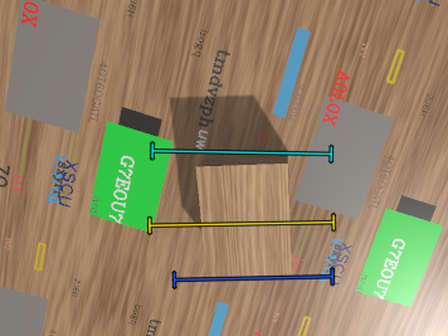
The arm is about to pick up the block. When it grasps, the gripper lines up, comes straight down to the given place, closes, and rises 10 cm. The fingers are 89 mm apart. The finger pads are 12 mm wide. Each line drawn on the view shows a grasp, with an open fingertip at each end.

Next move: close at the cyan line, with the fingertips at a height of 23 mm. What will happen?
It's held firmly, and lifts cleanly.
